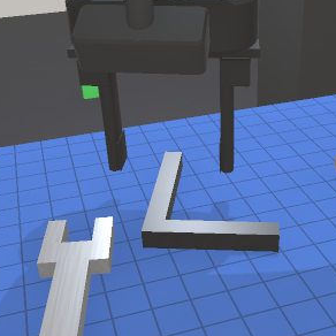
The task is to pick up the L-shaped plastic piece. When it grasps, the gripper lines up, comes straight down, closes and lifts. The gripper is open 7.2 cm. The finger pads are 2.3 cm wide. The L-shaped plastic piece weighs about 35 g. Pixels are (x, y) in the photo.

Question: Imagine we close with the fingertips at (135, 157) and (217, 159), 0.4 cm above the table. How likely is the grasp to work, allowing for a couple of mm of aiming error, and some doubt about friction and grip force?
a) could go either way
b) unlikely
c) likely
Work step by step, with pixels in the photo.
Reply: Way in: clear.
The fingers overlap it by 1.0 cm from their tips.
Width at the pads: 1.3 cm
Once gripped, the pads press on it head-on.
Weight: about 35 g
Center of mass: (185, 210), 7.8 cm horizontally from the middle of where it's gripped
The pads can hold that.
Answer: c
